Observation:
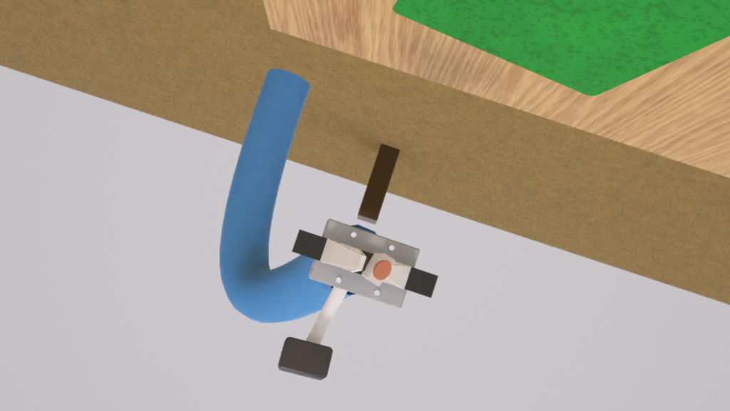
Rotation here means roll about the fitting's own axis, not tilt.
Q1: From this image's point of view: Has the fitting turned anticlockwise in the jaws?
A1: no

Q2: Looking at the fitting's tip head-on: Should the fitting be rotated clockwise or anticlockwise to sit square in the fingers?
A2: anticlockwise
